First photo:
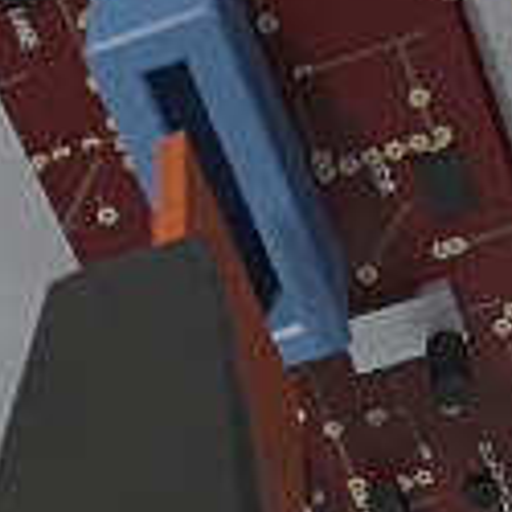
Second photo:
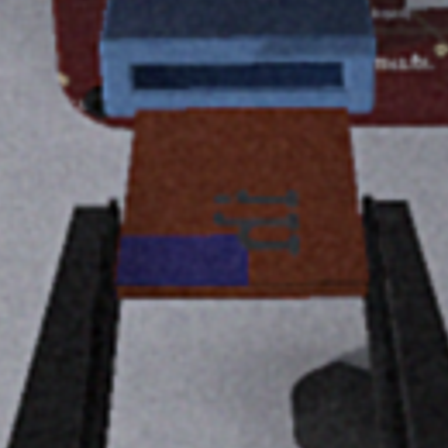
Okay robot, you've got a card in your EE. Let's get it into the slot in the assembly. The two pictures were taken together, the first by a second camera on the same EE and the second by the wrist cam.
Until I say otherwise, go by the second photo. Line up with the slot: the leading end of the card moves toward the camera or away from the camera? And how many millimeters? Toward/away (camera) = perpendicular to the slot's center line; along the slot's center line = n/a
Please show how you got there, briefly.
The second photo: leading end at (241, 114), slot at (238, 77)
The first photo: leading end at (228, 267), slot at (223, 206)
Let g be the gap along the axis, d the offset away from the second photo's camera, and s the offset to the right in the second photo
s ≈ 0.4 mm
In the second photo it looks 4.1 mm out along the axis: 0.5 g + 0.86 d = 4.1
In the first photo it looks 0.3 mm across the axis (right is positive): -0.95 d + 0.32 s = 0.3
Solving: g = 8.5 mm, d = -0.2 mm
So: away, 0.2 mm
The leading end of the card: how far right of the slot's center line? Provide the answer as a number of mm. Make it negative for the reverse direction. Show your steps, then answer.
Leading end at (241, 114), slot at (238, 77)
Gap along the axis ≈ 8.5 mm
Pushed straight in, it lands at (241, 76)
Its miss has a component of 3.1 px right
Scale that way ≈ 8.41 px/mm
Offset = 3.1 / 8.41 = 0.4 mm
So: 0.4
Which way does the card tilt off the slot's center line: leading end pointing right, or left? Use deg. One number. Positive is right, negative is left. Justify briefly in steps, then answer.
Leading end at (241, 114)
30 mm back along its center line: (241, 279)
If it were straight, that would be at (243, 279)
The difference has a component of 1.6 px left
At about 10.49 px/mm, that's 1.6 / 10.49 = 0.2 mm
Its tail end leans asin(0.2 / 30) = 0° that way
So: 0
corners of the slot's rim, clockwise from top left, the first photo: (142, 76), (185, 61), (298, 327), (258, 340)
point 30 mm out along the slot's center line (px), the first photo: (228, 437)
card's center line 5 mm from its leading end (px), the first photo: (229, 304)
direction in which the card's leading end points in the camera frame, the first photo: [0.03, -0.52, 0.85]
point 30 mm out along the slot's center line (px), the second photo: (239, 228)
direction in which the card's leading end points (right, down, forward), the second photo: [0.04, -0.53, 0.85]
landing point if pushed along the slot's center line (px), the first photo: (227, 209)
